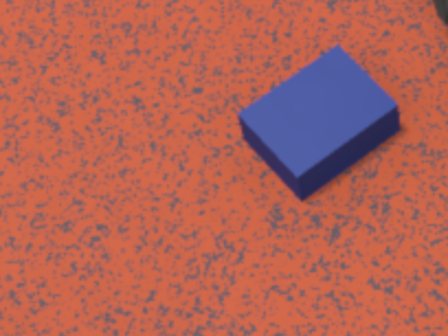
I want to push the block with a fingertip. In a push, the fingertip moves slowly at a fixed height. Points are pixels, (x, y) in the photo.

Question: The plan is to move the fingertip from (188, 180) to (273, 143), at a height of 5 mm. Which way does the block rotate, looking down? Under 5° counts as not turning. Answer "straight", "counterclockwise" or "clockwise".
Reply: straight

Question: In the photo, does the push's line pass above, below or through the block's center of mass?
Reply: Through it
